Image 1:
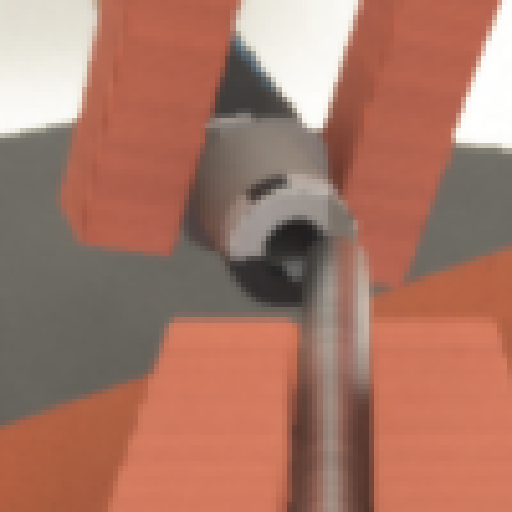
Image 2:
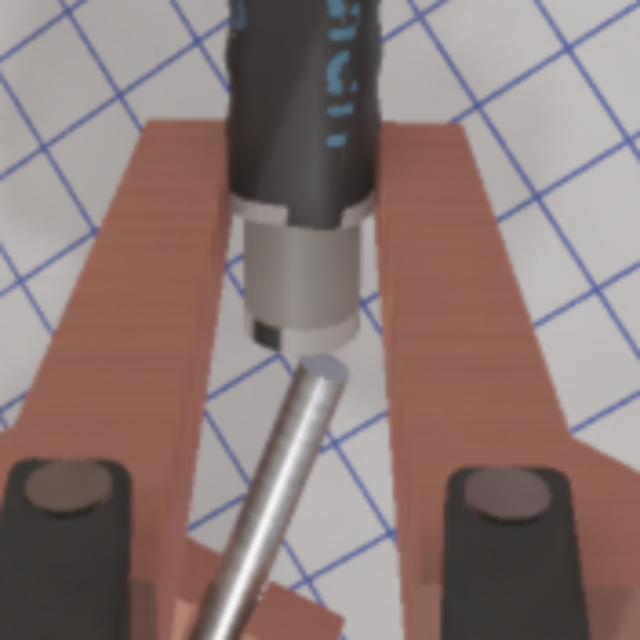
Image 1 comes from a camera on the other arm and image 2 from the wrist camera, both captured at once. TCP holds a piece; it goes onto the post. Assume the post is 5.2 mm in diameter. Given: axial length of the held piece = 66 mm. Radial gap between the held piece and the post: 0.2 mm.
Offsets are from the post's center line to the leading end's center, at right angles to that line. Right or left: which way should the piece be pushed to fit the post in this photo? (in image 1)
It should be pushed to the right.
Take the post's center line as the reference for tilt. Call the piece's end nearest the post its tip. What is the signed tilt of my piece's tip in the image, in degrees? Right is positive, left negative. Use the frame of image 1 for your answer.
18.2°
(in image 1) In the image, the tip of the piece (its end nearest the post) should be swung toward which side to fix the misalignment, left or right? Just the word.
left
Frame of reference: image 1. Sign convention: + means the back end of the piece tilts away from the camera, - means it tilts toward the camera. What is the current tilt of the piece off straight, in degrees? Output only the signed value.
-6.0
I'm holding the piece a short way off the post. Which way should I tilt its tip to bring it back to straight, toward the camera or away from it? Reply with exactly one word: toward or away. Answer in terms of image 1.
toward
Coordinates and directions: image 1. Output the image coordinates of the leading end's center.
(294, 248)
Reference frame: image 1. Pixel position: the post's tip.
(335, 265)
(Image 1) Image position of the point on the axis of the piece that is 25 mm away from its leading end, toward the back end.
(219, 135)
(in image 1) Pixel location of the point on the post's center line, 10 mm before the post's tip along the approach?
(336, 225)
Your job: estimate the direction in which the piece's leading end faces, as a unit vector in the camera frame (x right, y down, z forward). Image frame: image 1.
[0.30, 0.40, -0.86]
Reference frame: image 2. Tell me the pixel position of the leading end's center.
(301, 327)
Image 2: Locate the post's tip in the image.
(324, 366)
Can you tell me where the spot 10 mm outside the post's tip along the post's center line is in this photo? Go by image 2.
(360, 275)
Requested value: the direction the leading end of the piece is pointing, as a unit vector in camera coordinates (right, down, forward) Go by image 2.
[-0.01, 0.96, 0.29]
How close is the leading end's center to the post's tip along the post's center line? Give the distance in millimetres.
2.8 mm
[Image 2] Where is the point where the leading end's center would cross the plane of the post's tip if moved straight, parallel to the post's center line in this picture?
(291, 352)
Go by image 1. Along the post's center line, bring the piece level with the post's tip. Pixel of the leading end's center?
(294, 260)
